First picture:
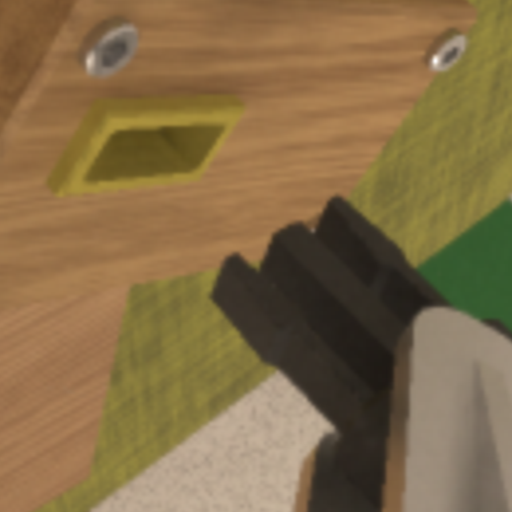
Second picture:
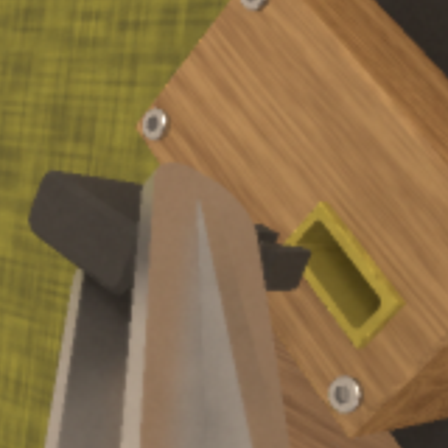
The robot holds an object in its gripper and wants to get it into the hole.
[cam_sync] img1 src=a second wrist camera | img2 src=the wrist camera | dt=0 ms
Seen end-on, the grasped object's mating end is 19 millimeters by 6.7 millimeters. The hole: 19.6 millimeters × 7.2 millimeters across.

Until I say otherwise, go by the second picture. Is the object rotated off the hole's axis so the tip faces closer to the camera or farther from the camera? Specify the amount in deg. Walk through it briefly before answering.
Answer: If it were straight, the object would be seen about 38° from end-on
It's seen about 39° from end-on
Its tail end leans 39 - 38 = 1° farther from the camera, so its tip points closer to the camera
Final answer: 1 deg closer
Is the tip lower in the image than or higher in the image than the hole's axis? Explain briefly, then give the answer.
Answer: Tip at (265, 248), hole at (337, 273)
Gap along the axis ≈ 15.1 mm
Pushed straight in, it lands at (320, 251)
Its miss has a component of 21.8 px up in the image
Scale that way ≈ 5.95 px/mm
Offset = 21.8 / 5.95 = 3.7 mm
Final answer: Higher
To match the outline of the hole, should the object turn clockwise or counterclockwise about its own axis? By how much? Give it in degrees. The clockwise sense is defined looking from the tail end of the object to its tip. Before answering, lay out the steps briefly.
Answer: Across its tip, its midline runs from (258, 268) to (273, 229)
Matched to the hole, that would run from (253, 263) to (278, 234)
So it's rolled about 23° counterclockwise
Final answer: 23 deg clockwise
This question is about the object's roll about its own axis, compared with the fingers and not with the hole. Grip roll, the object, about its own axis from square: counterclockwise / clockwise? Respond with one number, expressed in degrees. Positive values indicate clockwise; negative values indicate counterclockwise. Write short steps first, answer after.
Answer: Across its tip, its midline runs from (258, 268) to (273, 229)
Square in the fingers, that would run from (253, 263) to (278, 234)
So it's rolled about 23° counterclockwise
Final answer: -23
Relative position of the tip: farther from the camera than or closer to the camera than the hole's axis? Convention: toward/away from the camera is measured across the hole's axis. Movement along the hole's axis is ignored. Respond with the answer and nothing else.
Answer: Farther
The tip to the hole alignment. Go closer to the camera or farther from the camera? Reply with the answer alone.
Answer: Closer
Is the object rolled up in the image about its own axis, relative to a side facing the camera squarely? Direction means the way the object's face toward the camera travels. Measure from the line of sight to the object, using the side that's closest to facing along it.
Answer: No
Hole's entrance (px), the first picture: (157, 152)
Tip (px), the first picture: (275, 244)
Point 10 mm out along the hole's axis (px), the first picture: (215, 215)
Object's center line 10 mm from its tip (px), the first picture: (340, 310)
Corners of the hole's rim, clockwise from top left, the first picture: (113, 129), (229, 122), (196, 171), (79, 184)
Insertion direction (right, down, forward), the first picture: [-0.68, -0.66, 0.32]
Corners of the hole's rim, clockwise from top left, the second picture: (318, 216), (384, 303), (356, 332), (292, 246)
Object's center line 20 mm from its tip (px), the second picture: (178, 240)
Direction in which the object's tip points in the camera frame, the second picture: [0.69, 0.18, 0.70]
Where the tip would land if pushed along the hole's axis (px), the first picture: (186, 149)
